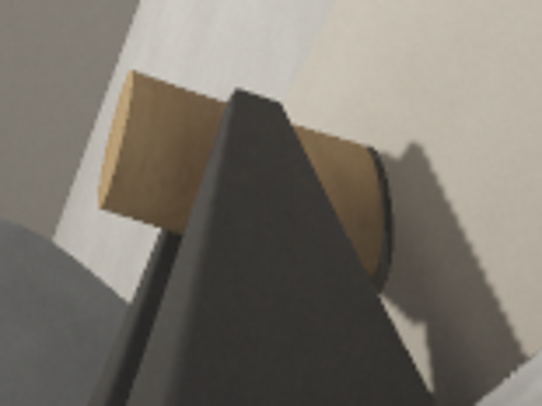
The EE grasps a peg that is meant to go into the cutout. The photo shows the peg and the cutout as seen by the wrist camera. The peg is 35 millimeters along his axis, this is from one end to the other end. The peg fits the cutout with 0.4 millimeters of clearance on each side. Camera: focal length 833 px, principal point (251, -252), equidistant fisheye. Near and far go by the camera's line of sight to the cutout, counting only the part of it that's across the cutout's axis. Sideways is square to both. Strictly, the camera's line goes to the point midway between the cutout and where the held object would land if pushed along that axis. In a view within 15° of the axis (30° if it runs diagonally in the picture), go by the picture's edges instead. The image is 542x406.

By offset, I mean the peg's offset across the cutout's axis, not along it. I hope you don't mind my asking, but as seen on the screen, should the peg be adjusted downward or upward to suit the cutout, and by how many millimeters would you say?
Downward, 1 mm
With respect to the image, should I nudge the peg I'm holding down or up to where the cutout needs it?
down
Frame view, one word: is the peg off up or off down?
up
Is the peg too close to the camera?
No.
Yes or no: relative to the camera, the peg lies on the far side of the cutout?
Yes
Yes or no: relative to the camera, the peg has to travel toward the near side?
Yes
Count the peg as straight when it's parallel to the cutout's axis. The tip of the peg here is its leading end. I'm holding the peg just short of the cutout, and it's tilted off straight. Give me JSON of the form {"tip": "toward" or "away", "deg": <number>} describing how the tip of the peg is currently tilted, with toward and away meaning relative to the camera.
{"tip": "away", "deg": 3}
